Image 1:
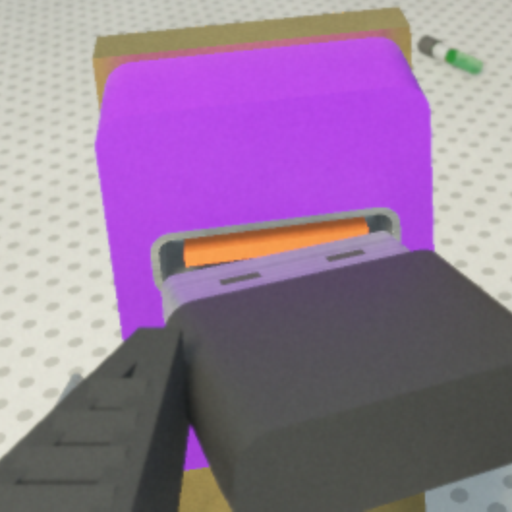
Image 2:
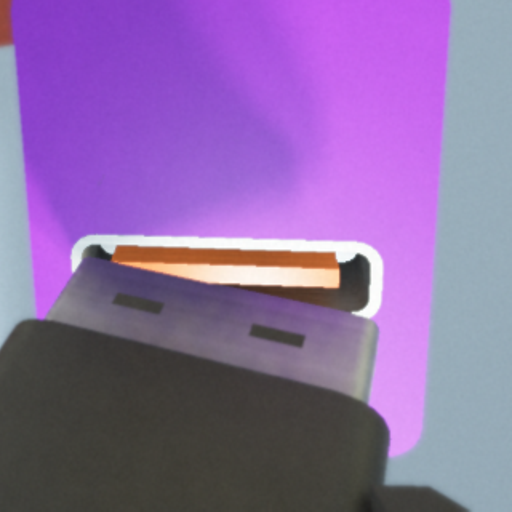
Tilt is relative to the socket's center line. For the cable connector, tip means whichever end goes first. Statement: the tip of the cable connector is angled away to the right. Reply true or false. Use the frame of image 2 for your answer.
true
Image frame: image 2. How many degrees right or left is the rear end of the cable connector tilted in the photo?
13° left.
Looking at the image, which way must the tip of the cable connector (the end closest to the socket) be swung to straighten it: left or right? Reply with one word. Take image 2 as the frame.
left
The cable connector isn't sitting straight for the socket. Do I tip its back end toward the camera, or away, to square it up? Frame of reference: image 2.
Toward
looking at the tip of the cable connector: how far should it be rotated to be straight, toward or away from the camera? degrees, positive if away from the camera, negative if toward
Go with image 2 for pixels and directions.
+11°
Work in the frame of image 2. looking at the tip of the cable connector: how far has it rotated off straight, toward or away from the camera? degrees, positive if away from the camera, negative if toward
-11°
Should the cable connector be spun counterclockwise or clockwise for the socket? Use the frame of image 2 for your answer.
Counterclockwise
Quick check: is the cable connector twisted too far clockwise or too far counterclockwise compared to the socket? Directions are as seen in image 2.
clockwise
